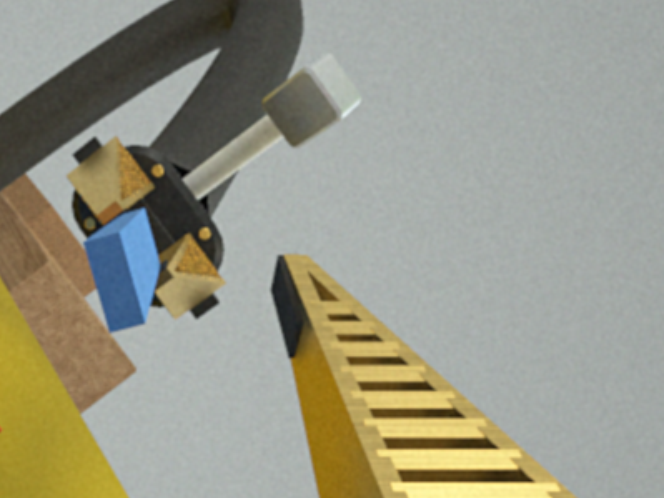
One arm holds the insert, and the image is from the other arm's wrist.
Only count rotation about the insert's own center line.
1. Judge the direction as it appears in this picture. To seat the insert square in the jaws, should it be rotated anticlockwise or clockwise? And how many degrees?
Anticlockwise, 21.5°
